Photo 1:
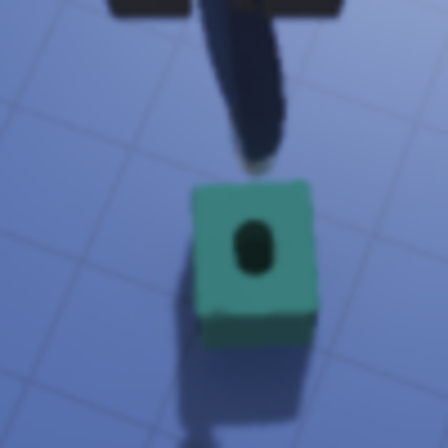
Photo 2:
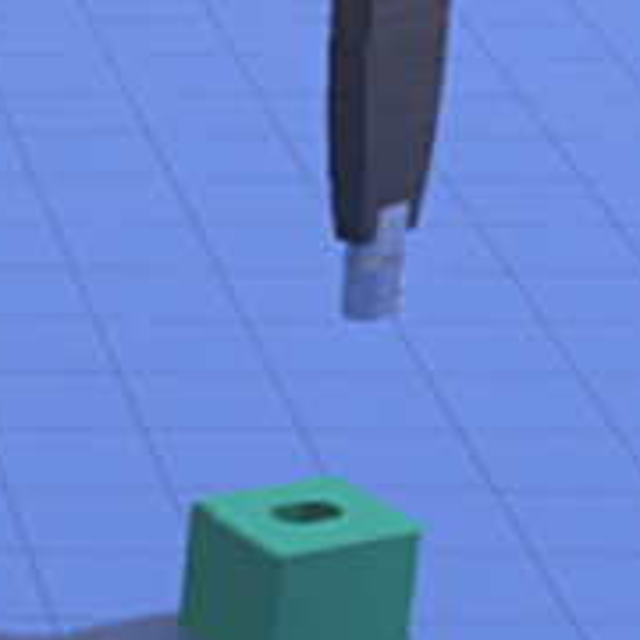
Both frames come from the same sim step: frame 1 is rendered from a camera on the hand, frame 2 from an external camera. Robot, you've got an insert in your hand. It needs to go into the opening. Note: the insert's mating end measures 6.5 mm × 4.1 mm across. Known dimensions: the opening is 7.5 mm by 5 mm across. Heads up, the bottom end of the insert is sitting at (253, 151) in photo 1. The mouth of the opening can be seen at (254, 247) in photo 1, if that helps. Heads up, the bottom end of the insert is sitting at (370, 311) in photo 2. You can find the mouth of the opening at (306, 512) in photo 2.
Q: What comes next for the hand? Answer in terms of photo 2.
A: Tilt the insert's tail end 3° right, pivoting on its bottom. Roll it 17° clockwise, as seen from its tail end. Move the insert 4 mm left and 3 mm to the near side. Then slide it straight in.
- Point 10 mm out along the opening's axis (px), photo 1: (254, 219)
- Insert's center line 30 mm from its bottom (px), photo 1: (240, 40)
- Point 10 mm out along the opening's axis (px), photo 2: (317, 413)
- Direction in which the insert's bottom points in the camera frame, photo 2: [0.03, 0.89, 0.45]
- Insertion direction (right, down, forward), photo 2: [-0.02, 0.88, 0.47]
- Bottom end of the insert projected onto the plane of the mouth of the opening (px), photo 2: (347, 505)
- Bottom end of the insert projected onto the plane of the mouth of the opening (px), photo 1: (252, 211)
